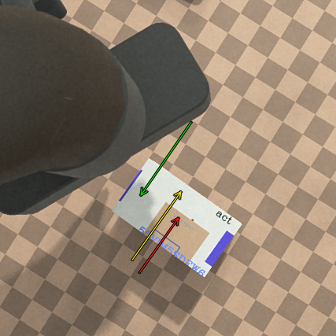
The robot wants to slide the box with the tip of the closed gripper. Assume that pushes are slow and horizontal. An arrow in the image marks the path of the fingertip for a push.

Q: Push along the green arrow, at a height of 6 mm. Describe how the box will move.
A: It slides, and turns counterclockwise by about 40° (seen from above).
